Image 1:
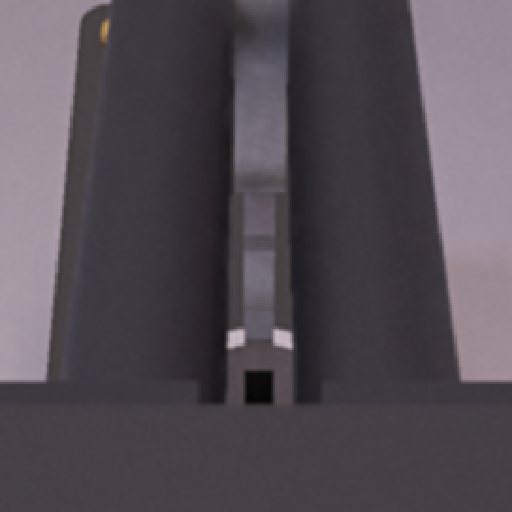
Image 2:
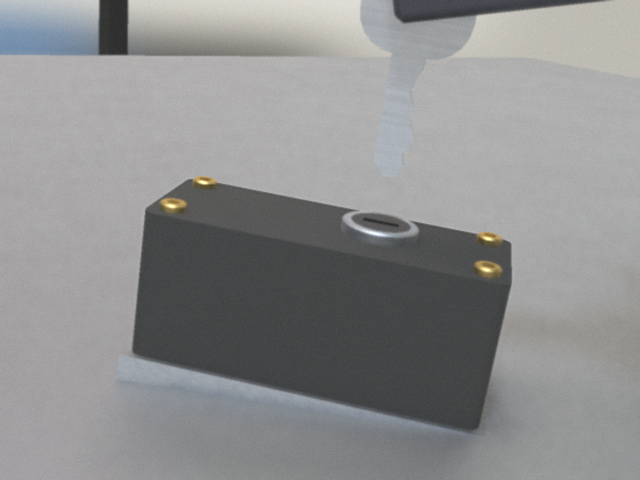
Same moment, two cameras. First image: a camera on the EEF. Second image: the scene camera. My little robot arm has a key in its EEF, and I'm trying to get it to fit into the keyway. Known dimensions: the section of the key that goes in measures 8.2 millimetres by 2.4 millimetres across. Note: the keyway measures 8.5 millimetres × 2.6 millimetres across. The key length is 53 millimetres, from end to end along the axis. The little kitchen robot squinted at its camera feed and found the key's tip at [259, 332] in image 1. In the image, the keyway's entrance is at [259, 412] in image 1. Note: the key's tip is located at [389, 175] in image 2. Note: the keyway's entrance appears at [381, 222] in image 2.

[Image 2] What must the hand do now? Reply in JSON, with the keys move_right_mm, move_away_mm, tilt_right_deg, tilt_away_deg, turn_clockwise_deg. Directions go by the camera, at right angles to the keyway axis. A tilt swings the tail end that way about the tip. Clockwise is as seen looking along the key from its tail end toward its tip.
{"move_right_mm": 0.0, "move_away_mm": 0.0, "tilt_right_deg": 0, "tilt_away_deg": 0, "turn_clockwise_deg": 0}
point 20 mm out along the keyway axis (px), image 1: [259, 268]
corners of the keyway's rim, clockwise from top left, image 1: [244, 370], [274, 370], [274, 456], [243, 456]
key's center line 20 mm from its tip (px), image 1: [259, 174]
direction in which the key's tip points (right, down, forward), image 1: [0.00, 0.78, 0.63]
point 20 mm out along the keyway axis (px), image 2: [395, 139]
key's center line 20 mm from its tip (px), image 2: [404, 89]
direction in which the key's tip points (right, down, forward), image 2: [-0.15, 0.94, 0.31]
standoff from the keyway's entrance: 0.0115 m
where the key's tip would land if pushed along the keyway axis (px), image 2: [380, 222]
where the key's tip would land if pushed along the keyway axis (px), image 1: [259, 412]
